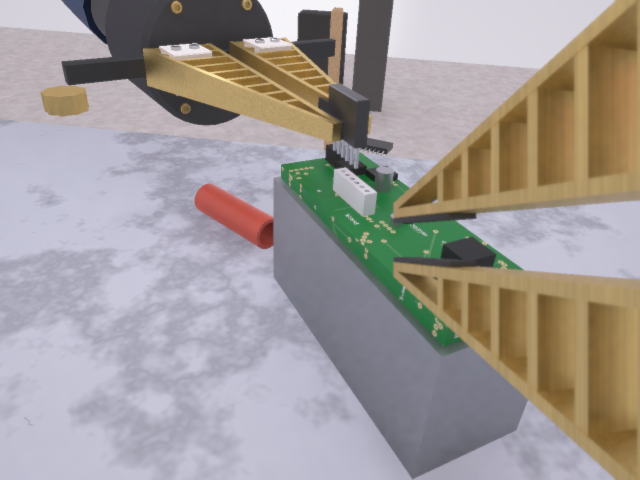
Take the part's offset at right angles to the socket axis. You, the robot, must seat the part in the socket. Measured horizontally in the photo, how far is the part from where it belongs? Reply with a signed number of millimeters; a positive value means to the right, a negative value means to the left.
-4 mm

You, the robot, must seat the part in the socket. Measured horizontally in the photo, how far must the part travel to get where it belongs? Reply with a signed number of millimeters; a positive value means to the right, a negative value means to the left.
+4 mm

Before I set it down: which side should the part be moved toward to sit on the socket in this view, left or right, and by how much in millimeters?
Right, 4 millimeters

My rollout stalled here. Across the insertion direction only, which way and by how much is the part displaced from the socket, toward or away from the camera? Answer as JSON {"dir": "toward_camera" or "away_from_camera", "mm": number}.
{"dir": "toward_camera", "mm": 2}

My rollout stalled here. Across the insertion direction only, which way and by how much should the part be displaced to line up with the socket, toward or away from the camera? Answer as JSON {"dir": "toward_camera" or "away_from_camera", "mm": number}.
{"dir": "away_from_camera", "mm": 2}

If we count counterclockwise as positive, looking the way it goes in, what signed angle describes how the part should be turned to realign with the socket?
4°

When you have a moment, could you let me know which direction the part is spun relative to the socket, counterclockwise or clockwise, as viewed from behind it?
Clockwise

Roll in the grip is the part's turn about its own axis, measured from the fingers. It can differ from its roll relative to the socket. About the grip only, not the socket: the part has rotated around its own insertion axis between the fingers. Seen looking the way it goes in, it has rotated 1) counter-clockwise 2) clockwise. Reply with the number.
2
